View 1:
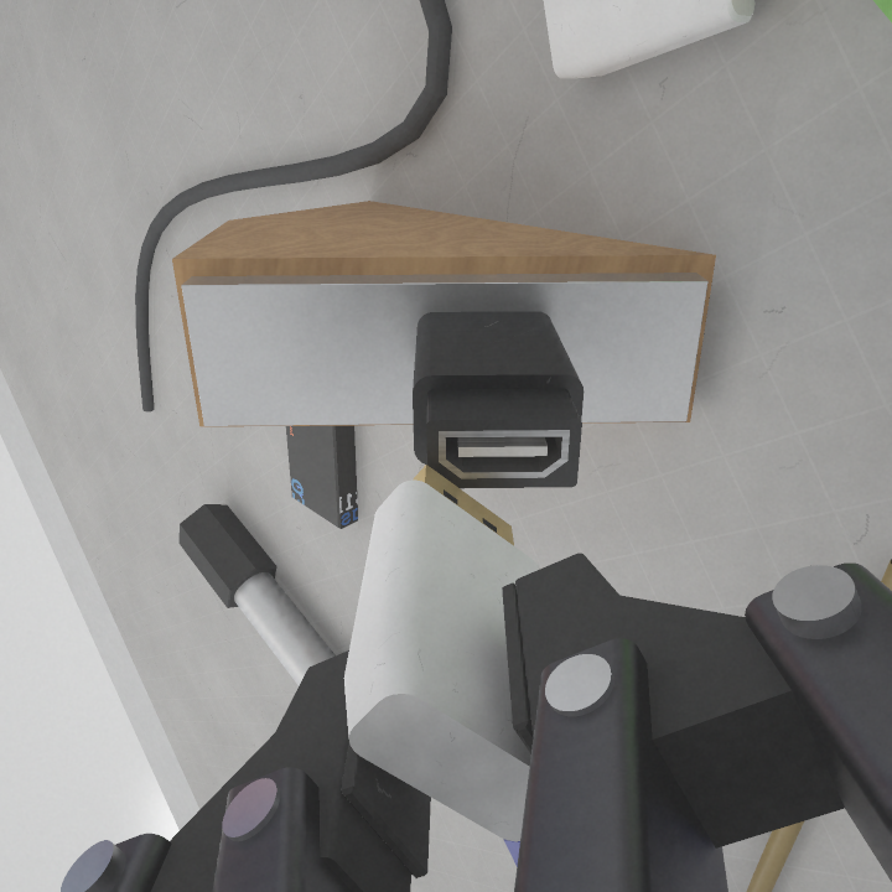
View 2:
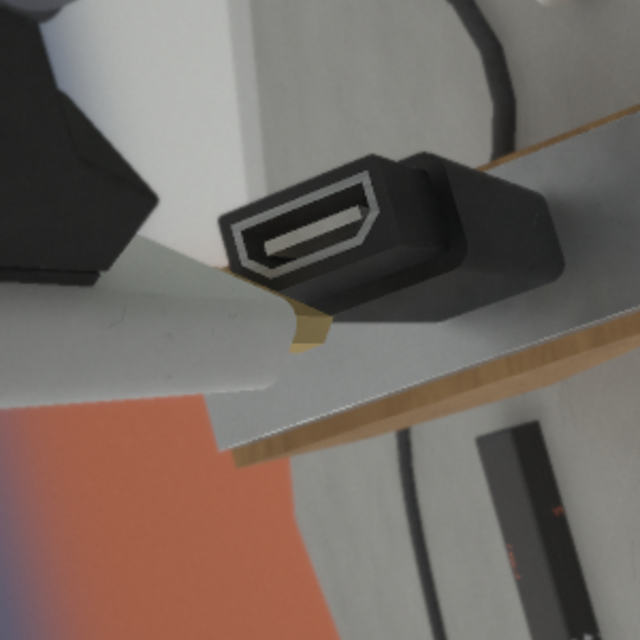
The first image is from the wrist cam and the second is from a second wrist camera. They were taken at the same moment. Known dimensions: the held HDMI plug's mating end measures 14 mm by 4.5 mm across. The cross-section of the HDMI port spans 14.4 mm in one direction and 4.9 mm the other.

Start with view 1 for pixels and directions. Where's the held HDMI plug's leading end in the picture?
[458, 506]
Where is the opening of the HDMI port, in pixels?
[503, 454]
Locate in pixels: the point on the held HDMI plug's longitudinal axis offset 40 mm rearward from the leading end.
[462, 756]
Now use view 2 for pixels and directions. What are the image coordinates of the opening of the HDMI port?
[307, 229]
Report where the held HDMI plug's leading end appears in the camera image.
[270, 313]
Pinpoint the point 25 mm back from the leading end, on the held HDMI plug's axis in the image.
[28, 302]
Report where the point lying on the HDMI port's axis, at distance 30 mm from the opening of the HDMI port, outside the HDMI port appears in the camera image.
[24, 186]
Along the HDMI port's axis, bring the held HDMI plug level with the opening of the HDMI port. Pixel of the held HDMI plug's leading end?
[277, 313]
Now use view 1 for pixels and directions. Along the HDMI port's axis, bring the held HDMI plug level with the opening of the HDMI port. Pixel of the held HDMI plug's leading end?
[458, 502]
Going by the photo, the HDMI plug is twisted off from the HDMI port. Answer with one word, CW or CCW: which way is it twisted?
CW
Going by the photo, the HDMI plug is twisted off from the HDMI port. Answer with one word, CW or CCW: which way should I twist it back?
CCW
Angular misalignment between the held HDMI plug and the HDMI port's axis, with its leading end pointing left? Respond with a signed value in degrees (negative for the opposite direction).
-1
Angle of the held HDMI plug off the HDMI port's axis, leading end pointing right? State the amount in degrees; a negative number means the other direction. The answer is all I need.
+1
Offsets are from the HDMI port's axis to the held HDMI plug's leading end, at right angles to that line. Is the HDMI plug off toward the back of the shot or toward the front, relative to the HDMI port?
Toward the back
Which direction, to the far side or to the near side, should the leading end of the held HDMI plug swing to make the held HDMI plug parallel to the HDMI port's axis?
Near side
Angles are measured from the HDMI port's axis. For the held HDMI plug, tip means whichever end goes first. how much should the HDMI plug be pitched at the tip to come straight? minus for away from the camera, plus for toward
+2°
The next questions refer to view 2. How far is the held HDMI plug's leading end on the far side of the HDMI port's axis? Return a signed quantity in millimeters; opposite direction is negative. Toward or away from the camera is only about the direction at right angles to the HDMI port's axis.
+3
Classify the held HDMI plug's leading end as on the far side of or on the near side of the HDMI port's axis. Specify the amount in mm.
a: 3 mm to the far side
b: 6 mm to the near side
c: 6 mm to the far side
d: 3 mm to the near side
a
